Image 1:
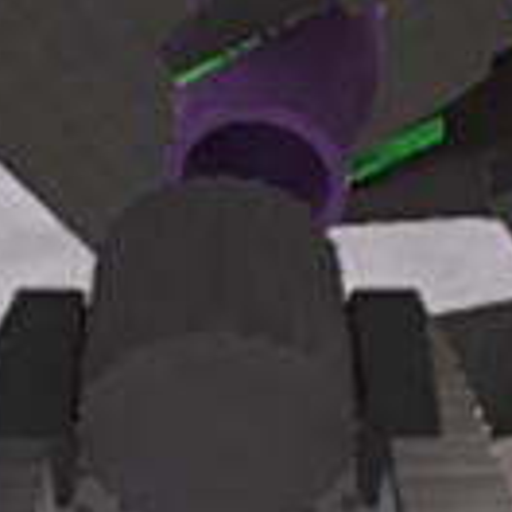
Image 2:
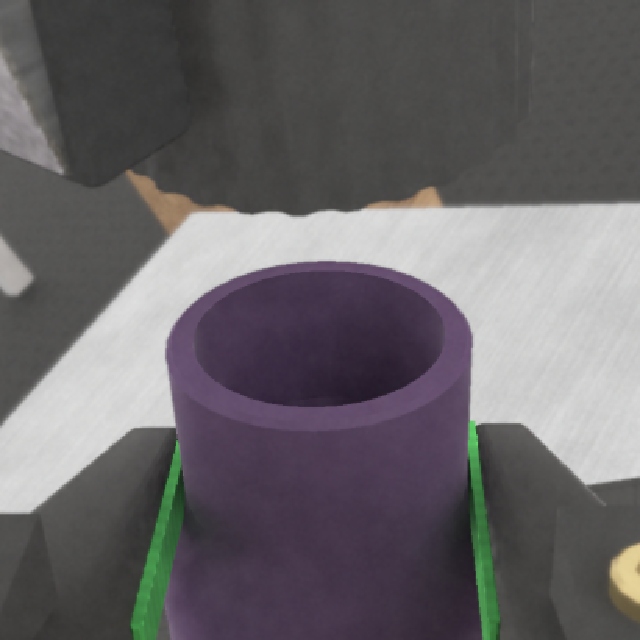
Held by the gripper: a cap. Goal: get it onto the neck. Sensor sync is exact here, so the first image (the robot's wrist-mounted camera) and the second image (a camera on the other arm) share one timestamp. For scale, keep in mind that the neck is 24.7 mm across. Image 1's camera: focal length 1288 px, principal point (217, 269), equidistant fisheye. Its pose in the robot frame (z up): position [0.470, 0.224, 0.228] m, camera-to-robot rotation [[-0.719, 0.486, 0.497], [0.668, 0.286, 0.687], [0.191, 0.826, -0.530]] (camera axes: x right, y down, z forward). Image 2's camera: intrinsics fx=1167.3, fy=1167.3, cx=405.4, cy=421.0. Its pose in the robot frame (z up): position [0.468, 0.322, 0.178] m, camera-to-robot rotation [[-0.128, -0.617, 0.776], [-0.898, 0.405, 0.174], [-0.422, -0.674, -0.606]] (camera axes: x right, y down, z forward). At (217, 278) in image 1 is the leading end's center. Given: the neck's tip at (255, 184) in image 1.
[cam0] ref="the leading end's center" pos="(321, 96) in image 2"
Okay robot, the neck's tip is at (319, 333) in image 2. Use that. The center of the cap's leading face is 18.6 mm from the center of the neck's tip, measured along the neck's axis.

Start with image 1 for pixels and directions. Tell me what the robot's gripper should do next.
Swing the cap's rear end 7° left and 3° farther from the camera, pivoting on its leading end. Move the cap 2 mm right and 1 mm closer to the camera. Then slide it straight on.
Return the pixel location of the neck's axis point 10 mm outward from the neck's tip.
(246, 230)
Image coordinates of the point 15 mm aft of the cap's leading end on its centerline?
(217, 361)
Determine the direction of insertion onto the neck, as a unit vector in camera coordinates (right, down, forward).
[0.13, -0.64, 0.76]
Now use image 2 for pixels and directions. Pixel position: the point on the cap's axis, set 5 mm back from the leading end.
(313, 31)
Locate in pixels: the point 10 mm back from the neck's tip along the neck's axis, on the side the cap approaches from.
(314, 221)
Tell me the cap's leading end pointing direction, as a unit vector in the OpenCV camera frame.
[0.06, 0.72, 0.69]
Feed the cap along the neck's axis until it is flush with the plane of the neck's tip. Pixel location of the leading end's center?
(330, 315)
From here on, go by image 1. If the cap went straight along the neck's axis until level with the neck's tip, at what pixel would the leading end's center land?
(235, 189)
